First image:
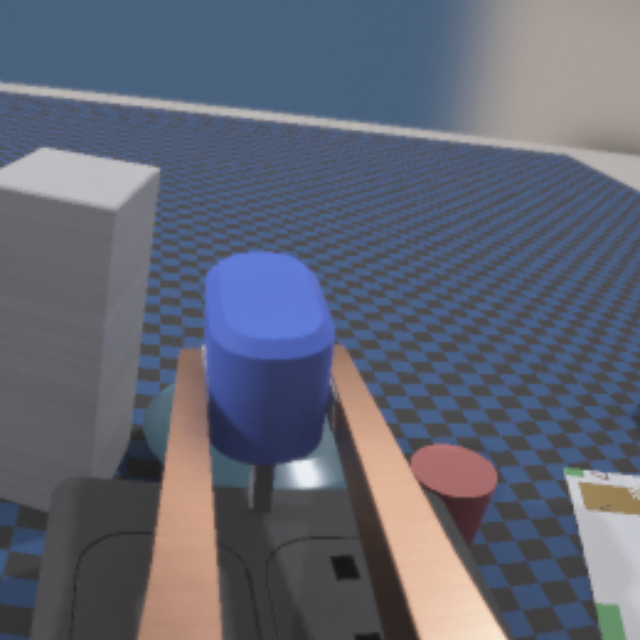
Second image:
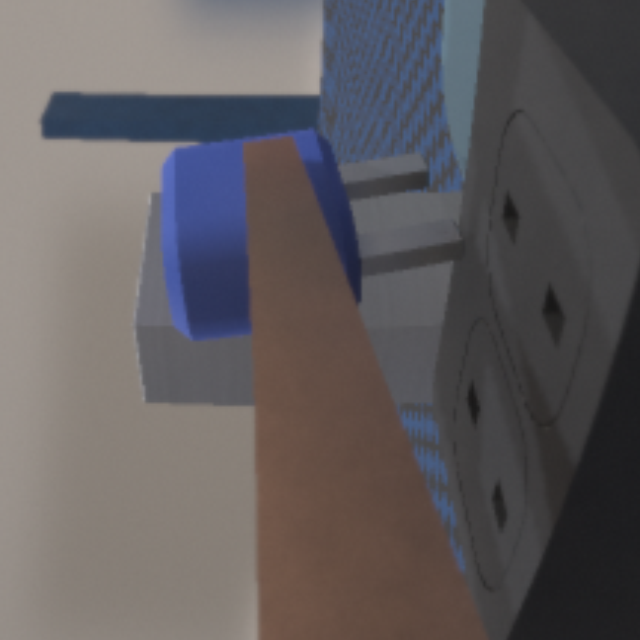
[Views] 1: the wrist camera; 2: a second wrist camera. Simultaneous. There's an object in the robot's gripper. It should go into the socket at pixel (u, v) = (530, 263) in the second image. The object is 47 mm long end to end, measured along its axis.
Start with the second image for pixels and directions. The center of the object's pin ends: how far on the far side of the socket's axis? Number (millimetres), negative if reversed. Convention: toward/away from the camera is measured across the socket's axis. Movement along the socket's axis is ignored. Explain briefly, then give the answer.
The second image: tip at [442, 201], socket at [530, 263]
The first image: tip at [254, 471], socket at [357, 605]
Let g be the gap along the axis, d the offset away from the second image's camera, and s the offset downward in the second image
s ≈ -9.8 mm
In the second image it looks 15.1 mm out along the axis: 0.95 g + 0.3 d + 0.01 s = 15.1
In the first image it looks -32.2 mm across the axis (right is positive): -0.88 d - 0.47 s = -32.2
Solving: g = 2.8 mm, d = 41.8 mm
Answer: 41.8

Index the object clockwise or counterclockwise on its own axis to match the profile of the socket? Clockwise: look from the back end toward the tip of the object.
counterclockwise

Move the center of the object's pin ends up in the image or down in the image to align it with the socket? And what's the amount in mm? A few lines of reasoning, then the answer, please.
Tip at [442, 201], socket at [530, 263]
Gap along the axis ≈ 2.8 mm
Pushed straight in, it lands at [457, 201]
Its miss has a component of 64.0 px up in the image
Scale that way ≈ 6.55 px/mm
Offset = 64.0 / 6.55 = 9.8 mm
Answer: down, 9.8 mm

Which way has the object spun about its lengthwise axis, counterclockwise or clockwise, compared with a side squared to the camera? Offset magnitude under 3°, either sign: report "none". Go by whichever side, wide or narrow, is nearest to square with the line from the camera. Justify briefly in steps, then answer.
Across its tip, its midline runs from [442, 211] to [442, 192]
Square to the camera, that would run from [443, 213] to [440, 190]
So it's rolled about 36° clockwise
Answer: clockwise

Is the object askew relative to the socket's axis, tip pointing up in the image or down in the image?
up

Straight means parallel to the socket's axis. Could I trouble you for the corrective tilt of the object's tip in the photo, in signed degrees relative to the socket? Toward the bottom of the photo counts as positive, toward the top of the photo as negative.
+8°

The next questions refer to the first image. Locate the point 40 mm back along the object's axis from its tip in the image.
[265, 323]

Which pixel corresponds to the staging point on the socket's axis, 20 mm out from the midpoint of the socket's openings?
[384, 531]

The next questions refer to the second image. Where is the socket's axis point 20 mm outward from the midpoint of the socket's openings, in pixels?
[378, 270]

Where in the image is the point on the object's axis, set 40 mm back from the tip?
[212, 236]

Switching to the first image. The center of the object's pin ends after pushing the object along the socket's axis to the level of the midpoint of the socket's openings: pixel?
[252, 480]
